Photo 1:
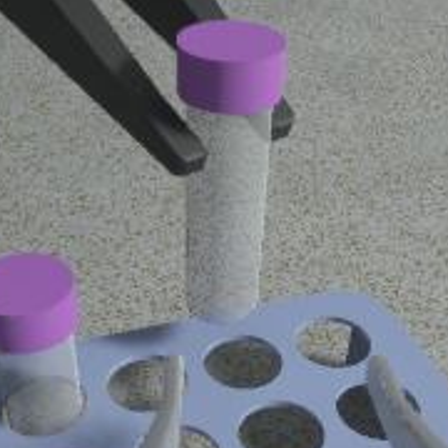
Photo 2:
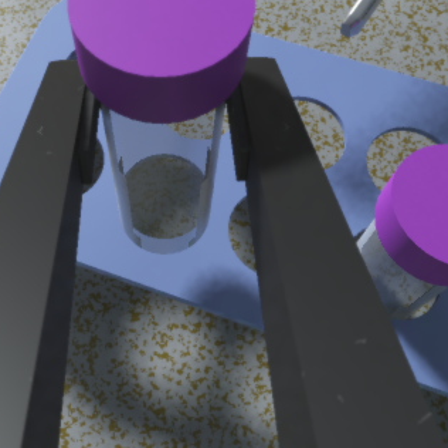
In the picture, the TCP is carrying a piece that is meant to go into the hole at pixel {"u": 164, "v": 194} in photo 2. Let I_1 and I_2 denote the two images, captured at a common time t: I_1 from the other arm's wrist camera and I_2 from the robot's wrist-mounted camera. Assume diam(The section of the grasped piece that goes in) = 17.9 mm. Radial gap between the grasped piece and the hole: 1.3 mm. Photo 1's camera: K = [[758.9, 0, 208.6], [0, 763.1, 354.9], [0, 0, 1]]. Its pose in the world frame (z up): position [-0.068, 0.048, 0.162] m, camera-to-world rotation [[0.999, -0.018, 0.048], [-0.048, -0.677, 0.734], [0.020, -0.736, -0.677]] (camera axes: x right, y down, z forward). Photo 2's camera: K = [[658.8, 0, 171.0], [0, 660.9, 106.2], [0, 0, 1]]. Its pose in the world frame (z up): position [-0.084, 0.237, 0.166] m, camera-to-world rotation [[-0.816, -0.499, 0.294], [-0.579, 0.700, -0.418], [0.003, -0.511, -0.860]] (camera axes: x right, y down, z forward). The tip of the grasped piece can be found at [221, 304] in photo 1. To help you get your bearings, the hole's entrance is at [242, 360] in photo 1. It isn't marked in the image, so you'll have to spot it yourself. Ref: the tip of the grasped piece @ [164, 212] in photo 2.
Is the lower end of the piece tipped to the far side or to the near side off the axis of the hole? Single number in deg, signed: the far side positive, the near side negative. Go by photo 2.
0
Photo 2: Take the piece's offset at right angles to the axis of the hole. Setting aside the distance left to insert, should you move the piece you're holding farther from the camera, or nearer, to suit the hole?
Farther
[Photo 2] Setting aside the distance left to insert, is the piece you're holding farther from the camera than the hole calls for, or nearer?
Nearer
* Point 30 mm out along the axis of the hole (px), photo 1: [249, 265]
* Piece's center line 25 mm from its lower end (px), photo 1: [224, 218]
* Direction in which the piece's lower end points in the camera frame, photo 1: [-0.02, 0.74, 0.68]
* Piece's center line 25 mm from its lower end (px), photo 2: [163, 156]
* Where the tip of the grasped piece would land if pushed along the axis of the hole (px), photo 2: [165, 234]
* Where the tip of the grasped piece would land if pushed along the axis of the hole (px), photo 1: [219, 342]
